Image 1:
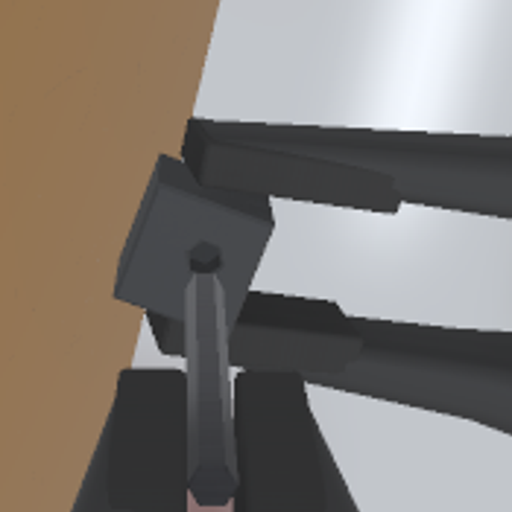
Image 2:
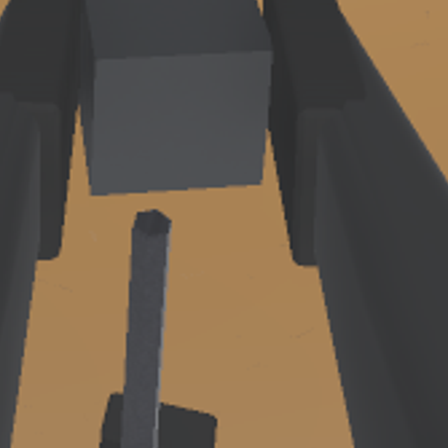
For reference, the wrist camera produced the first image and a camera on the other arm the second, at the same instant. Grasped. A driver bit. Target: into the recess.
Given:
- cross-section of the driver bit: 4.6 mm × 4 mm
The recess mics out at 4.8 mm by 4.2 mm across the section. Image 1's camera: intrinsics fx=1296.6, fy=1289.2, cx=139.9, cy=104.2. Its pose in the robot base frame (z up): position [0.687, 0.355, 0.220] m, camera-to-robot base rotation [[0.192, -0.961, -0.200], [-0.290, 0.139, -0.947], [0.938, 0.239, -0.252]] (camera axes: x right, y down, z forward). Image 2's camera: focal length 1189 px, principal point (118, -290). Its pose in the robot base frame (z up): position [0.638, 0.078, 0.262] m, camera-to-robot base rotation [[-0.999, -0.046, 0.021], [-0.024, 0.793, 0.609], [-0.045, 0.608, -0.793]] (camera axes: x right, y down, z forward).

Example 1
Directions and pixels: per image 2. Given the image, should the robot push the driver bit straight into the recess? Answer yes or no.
No. Twist the driver bit 21° clockwise, as seen from its tail end. Then slide it straight in.
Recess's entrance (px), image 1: (204, 260)
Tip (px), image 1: (204, 287)
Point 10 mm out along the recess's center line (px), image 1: (205, 284)
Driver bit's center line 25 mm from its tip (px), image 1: (207, 365)
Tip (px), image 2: (152, 222)
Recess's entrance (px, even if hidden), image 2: (157, 143)
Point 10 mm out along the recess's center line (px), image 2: (152, 215)
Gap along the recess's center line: 1.10 cm
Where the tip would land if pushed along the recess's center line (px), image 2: (156, 143)
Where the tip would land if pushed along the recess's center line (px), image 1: (203, 259)
